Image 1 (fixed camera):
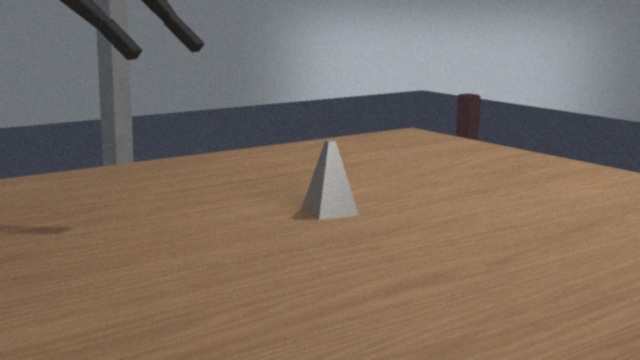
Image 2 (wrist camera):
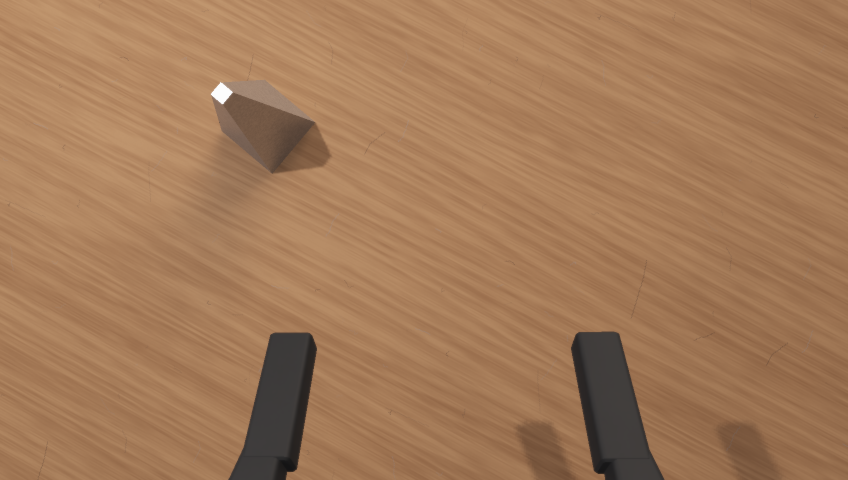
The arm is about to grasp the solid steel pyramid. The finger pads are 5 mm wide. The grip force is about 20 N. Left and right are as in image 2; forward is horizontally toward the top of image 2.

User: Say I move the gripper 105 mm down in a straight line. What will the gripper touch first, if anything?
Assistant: Nothing
